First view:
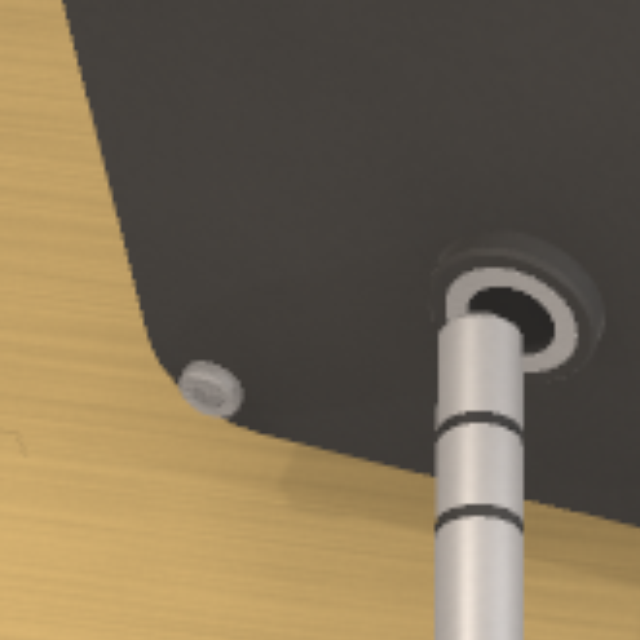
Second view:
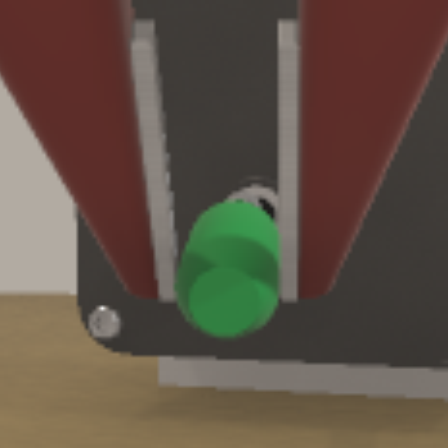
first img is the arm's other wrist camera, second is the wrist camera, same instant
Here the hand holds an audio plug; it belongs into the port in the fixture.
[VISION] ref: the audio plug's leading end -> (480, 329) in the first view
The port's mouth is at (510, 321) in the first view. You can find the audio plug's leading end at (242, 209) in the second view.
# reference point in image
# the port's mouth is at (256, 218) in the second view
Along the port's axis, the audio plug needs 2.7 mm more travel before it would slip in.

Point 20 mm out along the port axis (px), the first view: (432, 524)
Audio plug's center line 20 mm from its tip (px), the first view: (479, 569)
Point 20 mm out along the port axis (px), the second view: (216, 221)
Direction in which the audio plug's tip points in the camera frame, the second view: [0.00, -0.26, 0.96]
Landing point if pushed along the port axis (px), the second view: (247, 209)
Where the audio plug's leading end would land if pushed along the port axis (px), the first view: (490, 303)
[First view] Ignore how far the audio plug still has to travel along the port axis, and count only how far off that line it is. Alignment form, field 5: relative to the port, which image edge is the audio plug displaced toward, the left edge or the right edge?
Left edge
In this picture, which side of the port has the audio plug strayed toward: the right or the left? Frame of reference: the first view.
It has strayed toward the left.
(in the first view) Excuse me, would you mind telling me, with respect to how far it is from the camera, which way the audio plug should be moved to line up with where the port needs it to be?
Farther from the camera
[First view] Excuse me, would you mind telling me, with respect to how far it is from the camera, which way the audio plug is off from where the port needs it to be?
Too near the camera
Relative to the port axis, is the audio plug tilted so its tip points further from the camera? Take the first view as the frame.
No
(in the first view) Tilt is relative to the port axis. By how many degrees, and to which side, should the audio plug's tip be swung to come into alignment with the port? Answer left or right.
18 degrees, right
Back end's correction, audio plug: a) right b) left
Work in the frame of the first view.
b
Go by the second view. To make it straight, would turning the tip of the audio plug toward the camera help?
Yes
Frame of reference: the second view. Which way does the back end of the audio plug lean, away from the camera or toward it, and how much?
Toward the camera, 16 degrees.
